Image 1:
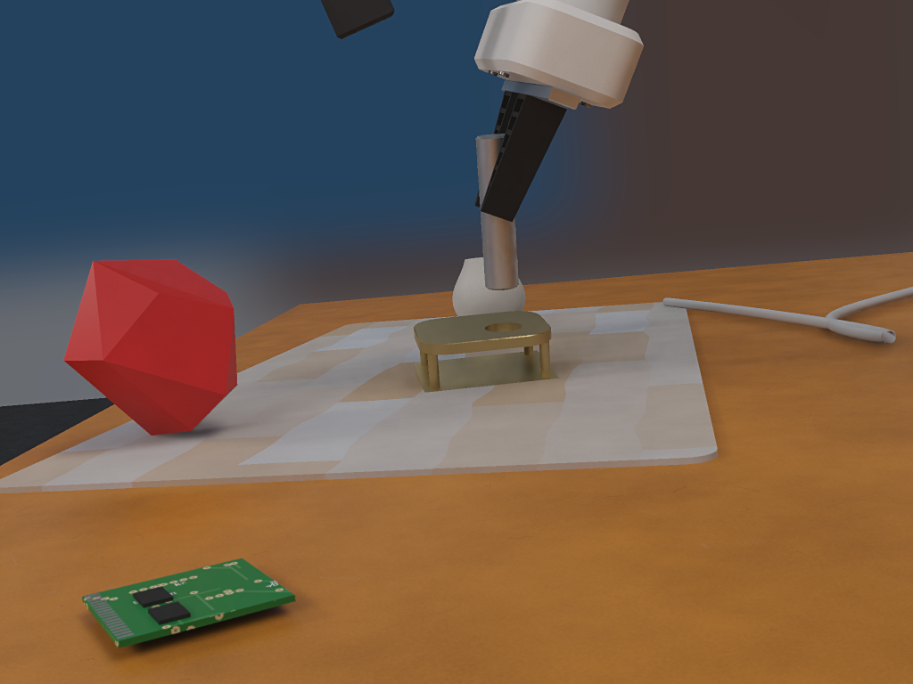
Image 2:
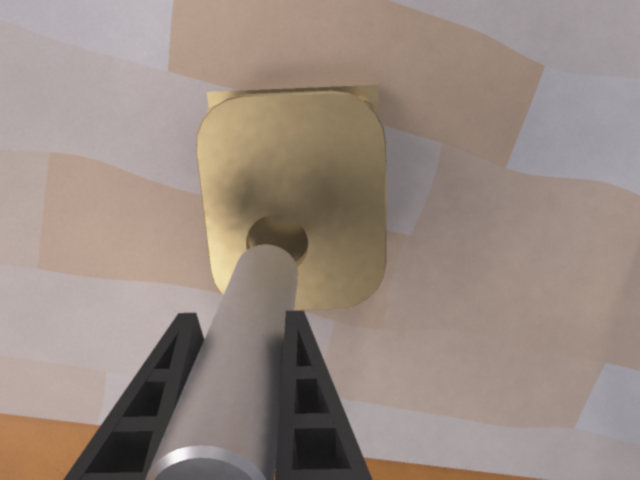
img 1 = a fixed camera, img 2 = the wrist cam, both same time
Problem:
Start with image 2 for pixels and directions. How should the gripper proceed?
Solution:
It's lined up and straight, so guide it straight in.
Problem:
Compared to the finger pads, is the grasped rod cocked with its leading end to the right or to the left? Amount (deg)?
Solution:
0°
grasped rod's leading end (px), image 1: (502, 287)
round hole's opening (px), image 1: (503, 327)
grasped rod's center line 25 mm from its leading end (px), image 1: (499, 237)
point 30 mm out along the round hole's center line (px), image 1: (500, 268)
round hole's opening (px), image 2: (277, 244)
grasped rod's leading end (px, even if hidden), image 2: (267, 272)
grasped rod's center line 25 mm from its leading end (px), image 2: (255, 318)
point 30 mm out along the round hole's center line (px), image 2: (266, 286)
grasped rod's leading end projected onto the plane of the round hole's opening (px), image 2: (274, 245)
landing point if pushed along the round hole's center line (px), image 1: (504, 327)
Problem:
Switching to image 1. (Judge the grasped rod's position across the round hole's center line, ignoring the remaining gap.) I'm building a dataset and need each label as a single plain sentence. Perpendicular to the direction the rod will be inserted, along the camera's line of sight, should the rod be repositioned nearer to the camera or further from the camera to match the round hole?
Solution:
It should be repositioned further from the camera.
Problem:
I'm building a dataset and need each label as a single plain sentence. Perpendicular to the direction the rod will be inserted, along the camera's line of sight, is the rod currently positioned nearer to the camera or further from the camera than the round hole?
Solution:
It is positioned nearer to the camera.
